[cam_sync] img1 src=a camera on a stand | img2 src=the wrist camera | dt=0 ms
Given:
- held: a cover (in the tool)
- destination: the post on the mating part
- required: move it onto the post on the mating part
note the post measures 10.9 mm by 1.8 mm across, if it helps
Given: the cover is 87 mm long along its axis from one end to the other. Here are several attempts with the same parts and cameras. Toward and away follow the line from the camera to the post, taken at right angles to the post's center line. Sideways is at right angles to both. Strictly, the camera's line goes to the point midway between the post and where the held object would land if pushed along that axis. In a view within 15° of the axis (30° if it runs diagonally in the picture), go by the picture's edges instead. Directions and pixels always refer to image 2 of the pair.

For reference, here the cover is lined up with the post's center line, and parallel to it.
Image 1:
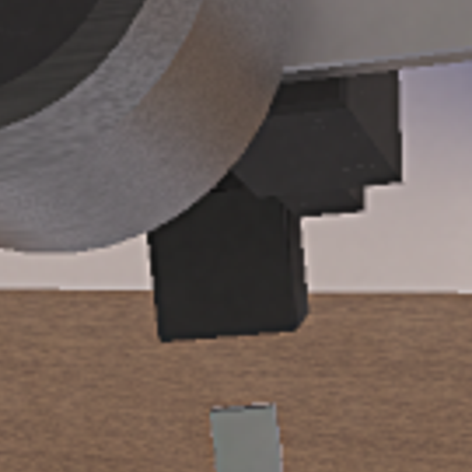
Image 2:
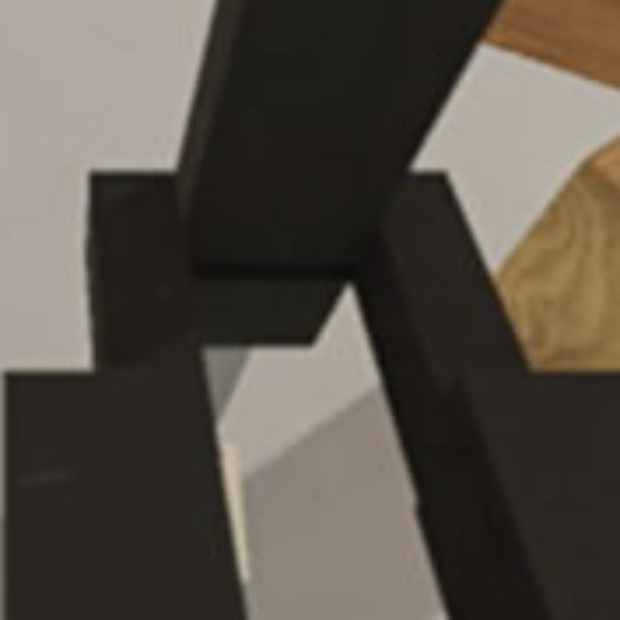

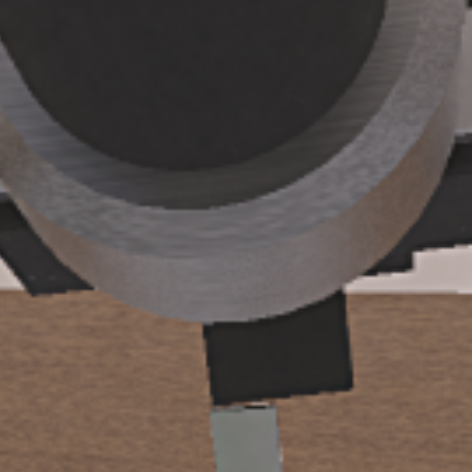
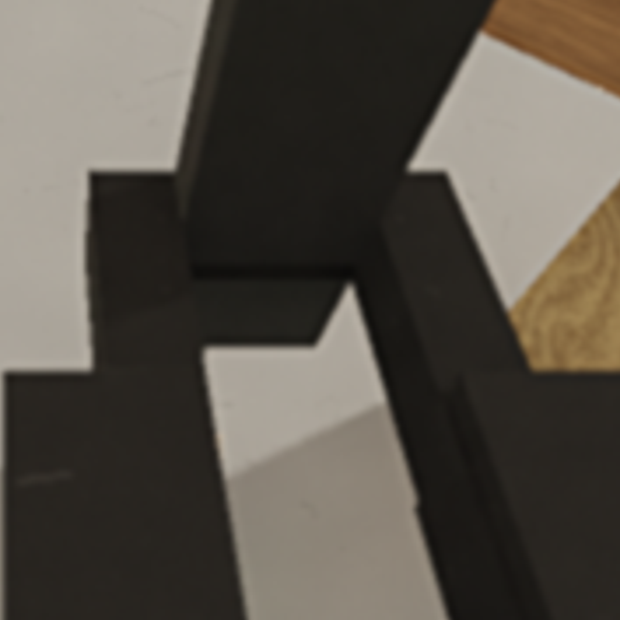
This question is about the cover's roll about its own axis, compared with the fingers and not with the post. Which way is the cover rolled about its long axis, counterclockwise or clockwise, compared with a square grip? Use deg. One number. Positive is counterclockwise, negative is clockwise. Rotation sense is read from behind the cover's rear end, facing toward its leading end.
0
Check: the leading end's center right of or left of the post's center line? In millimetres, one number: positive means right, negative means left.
6.9
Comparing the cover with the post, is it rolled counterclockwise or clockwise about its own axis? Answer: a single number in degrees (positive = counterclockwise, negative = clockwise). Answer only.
8
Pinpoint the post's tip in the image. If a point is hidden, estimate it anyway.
[185, 301]
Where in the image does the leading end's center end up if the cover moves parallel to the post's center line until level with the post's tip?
[233, 312]
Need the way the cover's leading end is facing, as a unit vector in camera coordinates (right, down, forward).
[0.01, 0.50, 0.86]

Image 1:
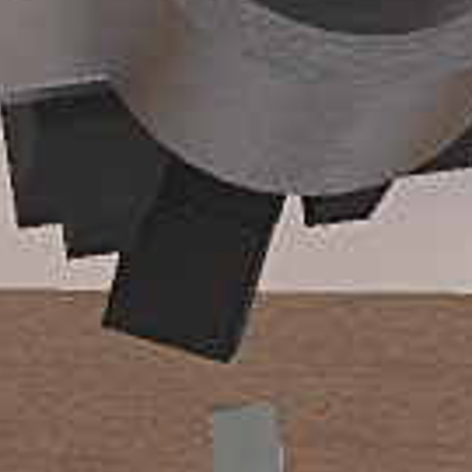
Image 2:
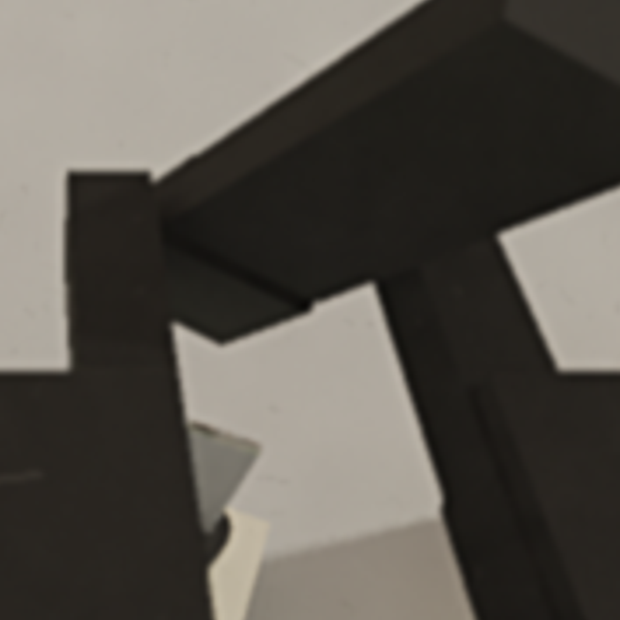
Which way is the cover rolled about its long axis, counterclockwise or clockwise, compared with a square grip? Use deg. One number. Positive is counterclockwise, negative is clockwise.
-21
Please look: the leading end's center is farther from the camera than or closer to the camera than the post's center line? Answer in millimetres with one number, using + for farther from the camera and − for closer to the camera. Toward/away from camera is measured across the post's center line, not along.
17.2
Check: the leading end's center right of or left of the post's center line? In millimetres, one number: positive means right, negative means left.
-15.2
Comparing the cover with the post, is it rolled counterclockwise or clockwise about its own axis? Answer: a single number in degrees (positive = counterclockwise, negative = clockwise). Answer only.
1
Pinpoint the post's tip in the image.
[225, 436]
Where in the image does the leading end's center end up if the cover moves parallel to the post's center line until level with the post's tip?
[165, 296]
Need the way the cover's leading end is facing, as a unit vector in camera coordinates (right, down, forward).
[-0.33, 0.31, 0.89]

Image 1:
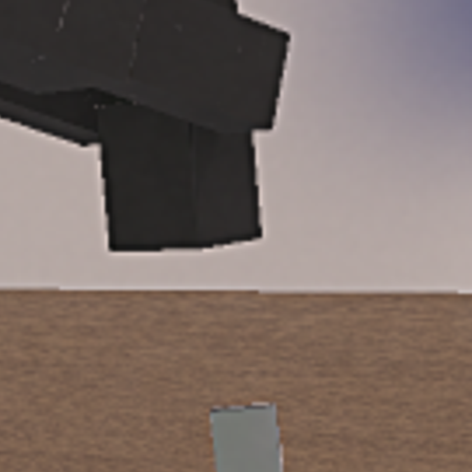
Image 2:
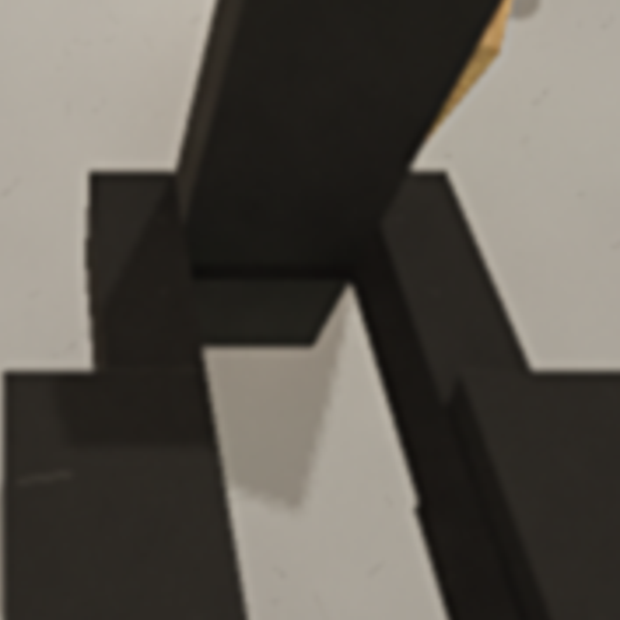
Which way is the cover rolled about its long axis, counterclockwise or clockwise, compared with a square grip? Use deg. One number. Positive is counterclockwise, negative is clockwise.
0
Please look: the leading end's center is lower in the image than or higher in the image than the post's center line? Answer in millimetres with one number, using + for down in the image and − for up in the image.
7.4
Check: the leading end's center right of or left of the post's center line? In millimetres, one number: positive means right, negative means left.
-1.3
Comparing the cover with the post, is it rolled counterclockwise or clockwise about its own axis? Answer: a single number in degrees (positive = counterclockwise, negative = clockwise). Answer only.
-37
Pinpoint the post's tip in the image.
[198, 318]
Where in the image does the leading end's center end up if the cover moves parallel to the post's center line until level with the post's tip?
[194, 361]
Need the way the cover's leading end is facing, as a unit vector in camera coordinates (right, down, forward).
[0.00, 0.50, 0.87]

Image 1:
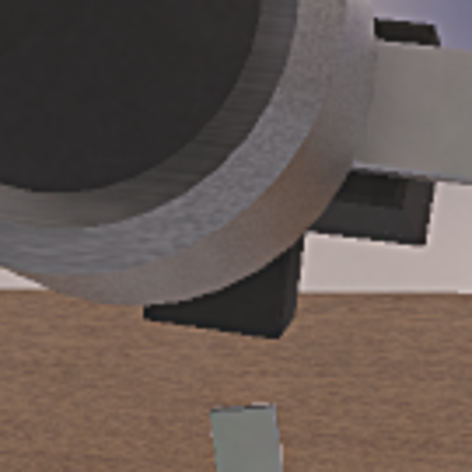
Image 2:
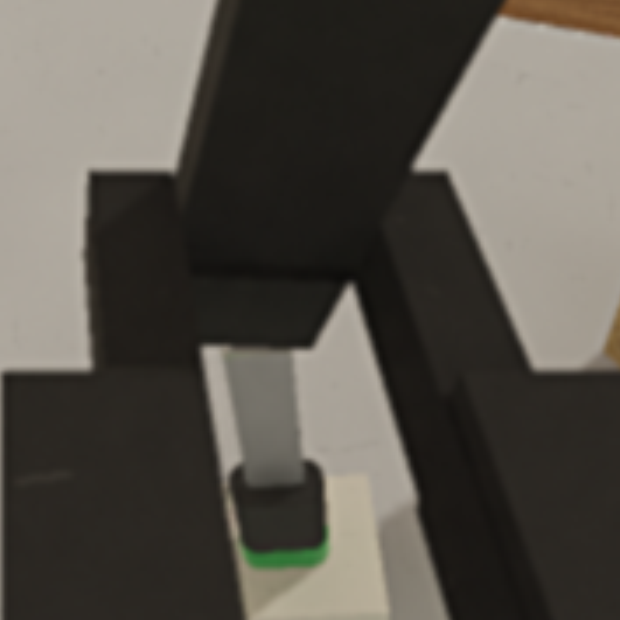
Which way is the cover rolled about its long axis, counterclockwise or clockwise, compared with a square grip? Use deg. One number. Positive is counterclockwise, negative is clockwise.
-3
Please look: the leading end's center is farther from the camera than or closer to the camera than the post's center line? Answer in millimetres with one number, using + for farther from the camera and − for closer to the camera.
0.4
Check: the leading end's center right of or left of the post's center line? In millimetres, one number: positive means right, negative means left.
-2.4
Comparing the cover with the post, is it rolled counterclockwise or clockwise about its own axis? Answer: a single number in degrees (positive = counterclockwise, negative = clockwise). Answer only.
-3
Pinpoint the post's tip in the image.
[256, 349]
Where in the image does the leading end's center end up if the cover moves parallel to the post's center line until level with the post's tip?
[240, 348]
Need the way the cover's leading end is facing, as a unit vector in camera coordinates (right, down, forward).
[0.00, 0.50, 0.87]

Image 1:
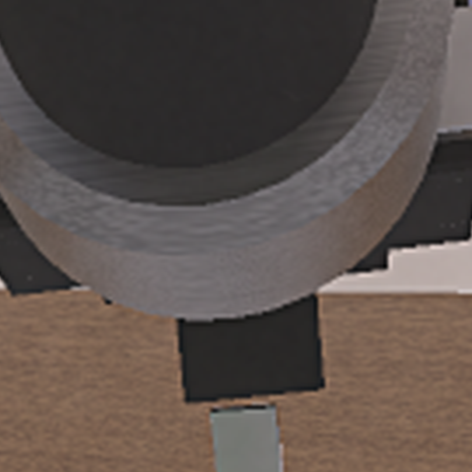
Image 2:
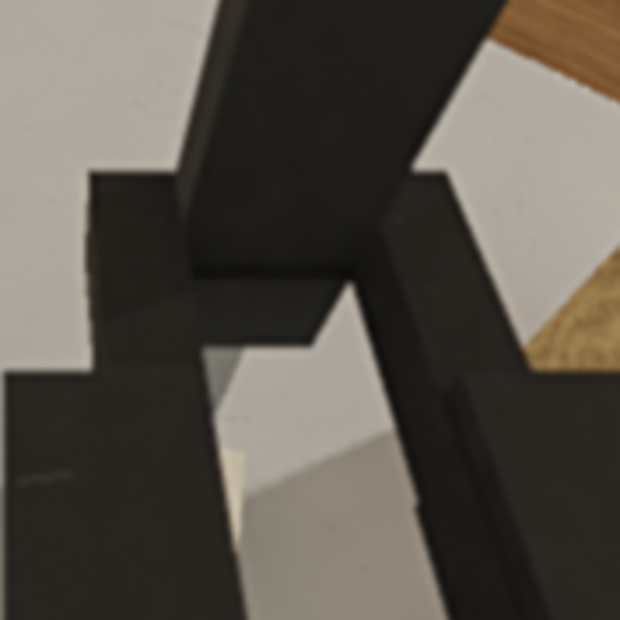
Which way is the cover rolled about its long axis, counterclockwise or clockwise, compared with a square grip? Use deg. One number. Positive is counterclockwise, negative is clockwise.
0
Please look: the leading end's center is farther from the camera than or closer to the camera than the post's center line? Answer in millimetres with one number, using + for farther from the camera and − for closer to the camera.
2.6
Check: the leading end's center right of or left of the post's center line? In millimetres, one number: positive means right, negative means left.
1.2
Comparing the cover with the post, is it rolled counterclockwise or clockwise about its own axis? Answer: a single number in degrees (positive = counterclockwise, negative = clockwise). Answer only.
10
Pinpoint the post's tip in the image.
[215, 323]
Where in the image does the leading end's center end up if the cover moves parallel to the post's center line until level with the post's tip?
[229, 311]
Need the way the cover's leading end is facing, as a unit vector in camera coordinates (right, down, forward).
[-0.01, 0.50, 0.87]
